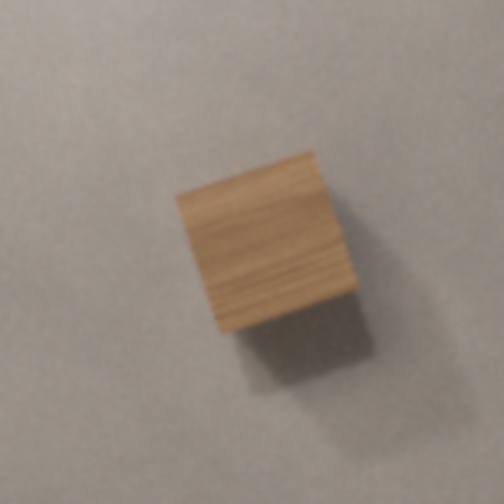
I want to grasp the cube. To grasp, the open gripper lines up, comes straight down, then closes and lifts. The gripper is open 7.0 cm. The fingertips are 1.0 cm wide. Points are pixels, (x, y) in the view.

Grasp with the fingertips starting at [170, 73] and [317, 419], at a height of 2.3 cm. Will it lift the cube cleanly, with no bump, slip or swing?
Yes.
